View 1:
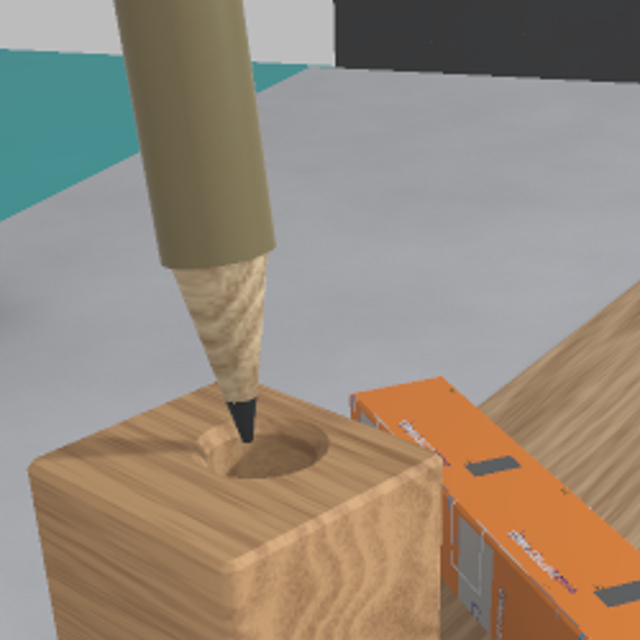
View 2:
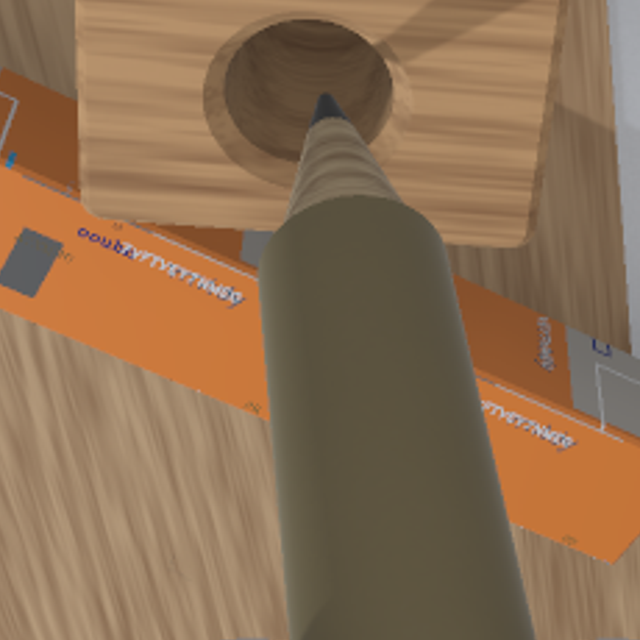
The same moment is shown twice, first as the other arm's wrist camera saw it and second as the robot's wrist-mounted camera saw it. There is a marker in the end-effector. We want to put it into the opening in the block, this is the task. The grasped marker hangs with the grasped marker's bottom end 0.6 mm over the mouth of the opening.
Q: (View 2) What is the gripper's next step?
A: Swing the marker's tail end 8° to the left, pivoting on its leading end. Move the marker 0.17 cm to the left and 0.09 cm further from the camera. Then slide it straight in.
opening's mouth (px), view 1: (260, 446)
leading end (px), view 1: (247, 441)
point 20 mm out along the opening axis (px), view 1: (251, 315)
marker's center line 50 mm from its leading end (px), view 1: (190, 76)
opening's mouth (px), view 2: (307, 103)
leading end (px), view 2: (325, 100)
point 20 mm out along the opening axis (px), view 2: (294, 222)
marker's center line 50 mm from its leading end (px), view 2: (383, 459)
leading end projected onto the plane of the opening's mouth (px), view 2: (326, 97)
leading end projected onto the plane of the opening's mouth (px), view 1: (248, 445)
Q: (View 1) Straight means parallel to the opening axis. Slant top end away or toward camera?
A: toward
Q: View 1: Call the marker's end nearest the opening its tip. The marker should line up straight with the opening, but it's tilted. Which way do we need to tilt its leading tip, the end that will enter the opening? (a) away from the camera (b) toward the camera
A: a
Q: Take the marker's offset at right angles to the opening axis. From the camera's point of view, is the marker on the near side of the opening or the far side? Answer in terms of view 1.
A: The far side.
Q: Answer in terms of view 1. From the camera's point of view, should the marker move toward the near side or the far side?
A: Toward the near side.
